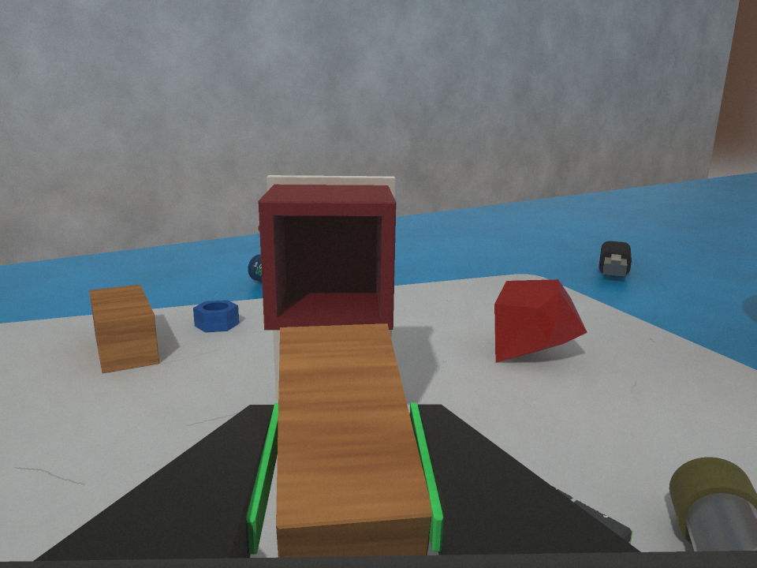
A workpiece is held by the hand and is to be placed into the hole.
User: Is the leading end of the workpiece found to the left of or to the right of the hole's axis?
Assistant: right
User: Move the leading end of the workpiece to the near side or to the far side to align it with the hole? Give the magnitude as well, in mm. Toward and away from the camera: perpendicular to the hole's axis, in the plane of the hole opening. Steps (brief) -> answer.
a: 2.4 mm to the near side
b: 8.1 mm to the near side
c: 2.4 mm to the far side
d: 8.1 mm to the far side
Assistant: Leading end at (333, 366), hole at (328, 268)
Gap along the axis ≈ 39.2 mm
Pushed straight in, it lands at (337, 300)
Its miss has a component of 31.5 px to the far side
Scale that way ≈ 3.88 px/mm
Offset = 31.5 / 3.88 = 8.1 mm
=> b
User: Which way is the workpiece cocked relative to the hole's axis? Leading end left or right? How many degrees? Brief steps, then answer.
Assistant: Leading end at (333, 366)
30 mm back along its center line: (347, 498)
If it were straight, that would be at (328, 456)
The difference has a component of 22.9 px right
At about 7.08 px/mm, that's 22.9 / 7.08 = 3.2 mm
Its tail end leans asin(3.2 / 30) = 6° that way, so its leading end points left
=> left, 6°
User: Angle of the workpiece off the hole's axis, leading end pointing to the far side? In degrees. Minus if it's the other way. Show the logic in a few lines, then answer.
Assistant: If it were straight, the workpiece would be seen about 25° from end-on
It's seen about 39° from end-on
Its tail end leans 39 - 25 = 14° to the far side, so its leading end points to the near side
=> -14
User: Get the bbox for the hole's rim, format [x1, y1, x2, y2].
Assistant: [273, 215, 381, 318]
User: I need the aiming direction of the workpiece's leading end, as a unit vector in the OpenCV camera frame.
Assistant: [-0.13, -0.53, 0.84]
